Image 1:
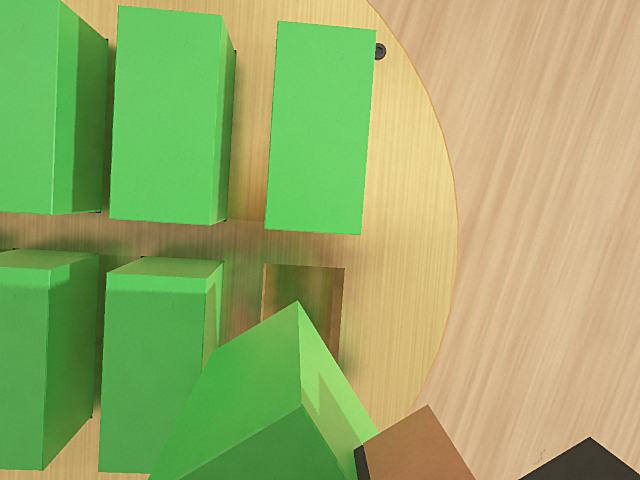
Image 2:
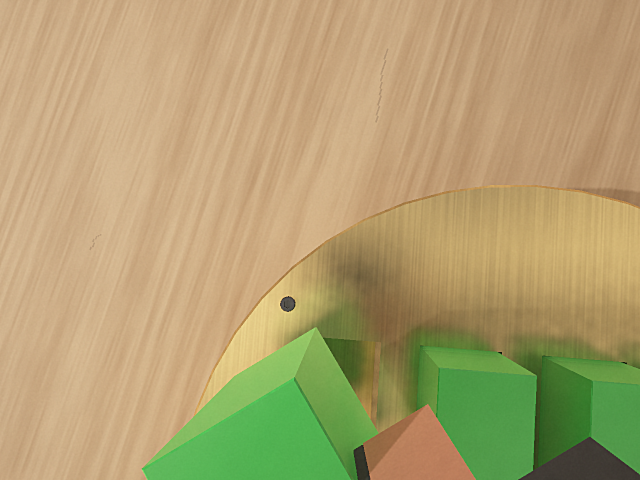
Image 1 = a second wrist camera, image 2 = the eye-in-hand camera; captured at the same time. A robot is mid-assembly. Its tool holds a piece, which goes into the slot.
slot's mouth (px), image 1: (299, 346)
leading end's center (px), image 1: (308, 410)
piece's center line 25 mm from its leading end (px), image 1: (312, 469)
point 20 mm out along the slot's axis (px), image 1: (301, 369)
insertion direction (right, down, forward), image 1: [-0.07, -0.07, 1.00]
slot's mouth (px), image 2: (335, 421)
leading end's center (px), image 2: (326, 440)
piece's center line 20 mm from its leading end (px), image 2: (323, 475)
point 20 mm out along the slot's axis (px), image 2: (333, 445)
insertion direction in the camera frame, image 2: [0.07, 0.07, 1.00]
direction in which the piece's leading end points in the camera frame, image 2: [0.05, 0.08, 1.00]
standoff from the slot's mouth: 32 mm
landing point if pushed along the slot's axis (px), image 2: (331, 402)
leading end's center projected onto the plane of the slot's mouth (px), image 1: (303, 364)
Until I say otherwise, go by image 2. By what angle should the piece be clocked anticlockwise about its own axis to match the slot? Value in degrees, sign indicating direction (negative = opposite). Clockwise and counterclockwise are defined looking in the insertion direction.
-35
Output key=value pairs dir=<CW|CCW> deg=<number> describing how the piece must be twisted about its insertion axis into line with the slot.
dir=CW deg=35
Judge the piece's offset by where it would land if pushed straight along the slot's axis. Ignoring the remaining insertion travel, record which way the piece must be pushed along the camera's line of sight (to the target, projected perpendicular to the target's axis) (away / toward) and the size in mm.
Away, 5 mm
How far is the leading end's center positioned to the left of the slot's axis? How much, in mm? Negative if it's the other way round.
2
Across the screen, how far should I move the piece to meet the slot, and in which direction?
2 mm to the right
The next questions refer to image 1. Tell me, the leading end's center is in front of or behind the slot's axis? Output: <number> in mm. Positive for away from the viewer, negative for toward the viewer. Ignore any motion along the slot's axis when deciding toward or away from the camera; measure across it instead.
6
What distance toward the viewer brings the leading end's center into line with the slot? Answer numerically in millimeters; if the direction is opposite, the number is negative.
6
